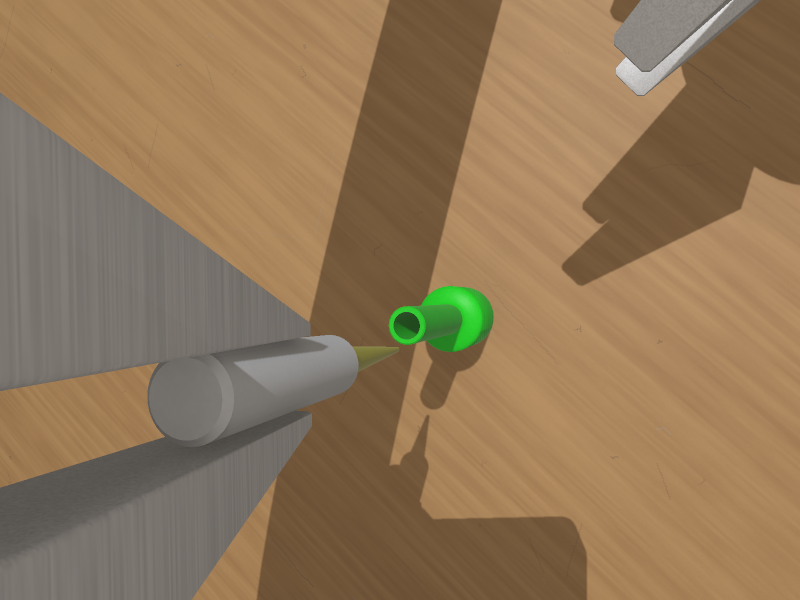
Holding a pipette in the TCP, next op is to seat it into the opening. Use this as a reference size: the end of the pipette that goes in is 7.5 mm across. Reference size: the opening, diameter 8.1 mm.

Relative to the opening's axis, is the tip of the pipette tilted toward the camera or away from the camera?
away
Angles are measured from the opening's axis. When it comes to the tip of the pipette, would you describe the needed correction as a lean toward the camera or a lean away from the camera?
Toward
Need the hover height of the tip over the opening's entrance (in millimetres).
4.6 mm
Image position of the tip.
(397, 349)
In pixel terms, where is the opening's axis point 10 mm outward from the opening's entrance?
(396, 327)
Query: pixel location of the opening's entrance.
(406, 325)
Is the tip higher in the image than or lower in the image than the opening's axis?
lower
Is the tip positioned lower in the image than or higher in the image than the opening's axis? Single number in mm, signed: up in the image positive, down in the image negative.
-6.2
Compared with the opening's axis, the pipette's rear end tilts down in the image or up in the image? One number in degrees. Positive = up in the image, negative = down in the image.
1
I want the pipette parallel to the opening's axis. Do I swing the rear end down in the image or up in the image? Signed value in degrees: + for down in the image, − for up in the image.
1
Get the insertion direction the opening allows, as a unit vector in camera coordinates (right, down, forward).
[0.30, 0.00, 0.95]
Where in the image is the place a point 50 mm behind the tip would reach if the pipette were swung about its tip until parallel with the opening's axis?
(324, 368)
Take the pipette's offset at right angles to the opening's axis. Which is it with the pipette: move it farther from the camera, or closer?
Move it closer to the camera, 2.9 mm.
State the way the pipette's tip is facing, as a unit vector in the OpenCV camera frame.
[0.25, 0.02, 0.97]
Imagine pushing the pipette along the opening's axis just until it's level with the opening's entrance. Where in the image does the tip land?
(401, 348)
